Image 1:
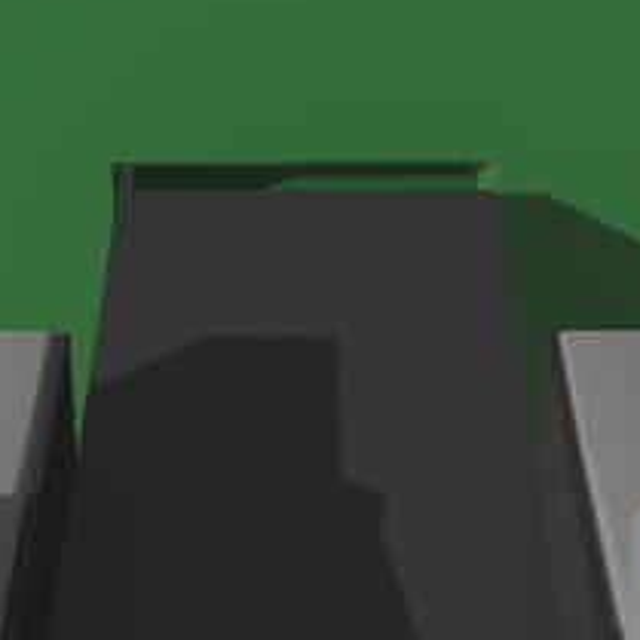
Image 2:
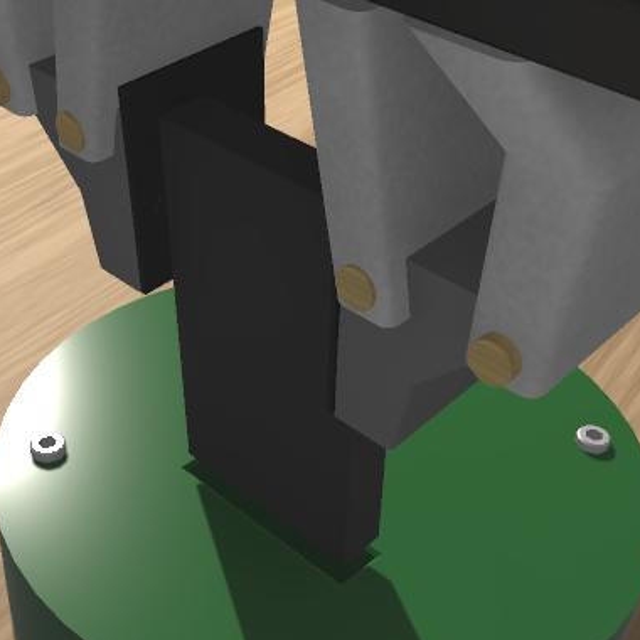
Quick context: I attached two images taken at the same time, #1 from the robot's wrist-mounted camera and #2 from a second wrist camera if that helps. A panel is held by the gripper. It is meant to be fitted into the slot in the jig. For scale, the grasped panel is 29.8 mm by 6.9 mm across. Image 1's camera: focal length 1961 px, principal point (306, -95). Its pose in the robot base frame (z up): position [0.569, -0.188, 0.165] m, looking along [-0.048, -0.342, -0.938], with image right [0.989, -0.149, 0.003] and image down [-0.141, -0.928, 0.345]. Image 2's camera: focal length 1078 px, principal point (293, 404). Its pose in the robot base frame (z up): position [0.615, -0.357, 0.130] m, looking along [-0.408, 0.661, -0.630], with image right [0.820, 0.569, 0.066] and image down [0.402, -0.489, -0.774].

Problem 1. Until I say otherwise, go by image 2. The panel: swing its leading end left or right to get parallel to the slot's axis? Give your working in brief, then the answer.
Leading end at (280, 494)
50 mm back along its center line: (277, 178)
If it were straight, that would be at (307, 164)
The difference has a component of 28.4 px left
At about 9.23 px/mm, that's 28.4 / 9.23 = 3.1 mm
Its tail end leans asin(3.1 / 50) = 4° that way, so its leading end points right
Answer: Left
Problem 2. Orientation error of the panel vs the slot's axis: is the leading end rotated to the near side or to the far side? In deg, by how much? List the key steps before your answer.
If it were straight, the panel would be seen about 46° from end-on
It's seen about 42° from end-on
Its tail end leans 46 - 42 = 4° to the near side, so its leading end points to the far side
Answer: 4° to the far side
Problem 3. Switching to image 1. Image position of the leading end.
(306, 224)
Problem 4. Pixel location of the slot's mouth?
(305, 207)
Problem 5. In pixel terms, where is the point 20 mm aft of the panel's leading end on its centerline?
(306, 386)
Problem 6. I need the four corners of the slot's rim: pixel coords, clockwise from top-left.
(119, 168), (491, 167), (488, 246), (122, 246)
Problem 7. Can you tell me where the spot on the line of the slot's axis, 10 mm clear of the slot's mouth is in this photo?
(305, 271)
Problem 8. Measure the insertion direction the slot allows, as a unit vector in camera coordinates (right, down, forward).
[0.00, -0.35, 0.94]
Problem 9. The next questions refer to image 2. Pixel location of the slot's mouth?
(278, 509)
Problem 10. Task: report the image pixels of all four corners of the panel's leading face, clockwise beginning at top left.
(189, 454), (223, 430), (378, 537), (344, 567)
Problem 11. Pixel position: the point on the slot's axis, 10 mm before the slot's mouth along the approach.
(282, 456)
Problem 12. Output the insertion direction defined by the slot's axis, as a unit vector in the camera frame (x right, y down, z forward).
[-0.07, 0.77, 0.63]
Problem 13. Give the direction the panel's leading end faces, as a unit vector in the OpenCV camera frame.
[0.00, 0.73, 0.68]
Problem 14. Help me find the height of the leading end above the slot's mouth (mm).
2.9
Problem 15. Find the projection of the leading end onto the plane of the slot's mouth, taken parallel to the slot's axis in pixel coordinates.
(279, 509)
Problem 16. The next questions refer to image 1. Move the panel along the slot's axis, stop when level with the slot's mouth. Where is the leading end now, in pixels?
(306, 206)
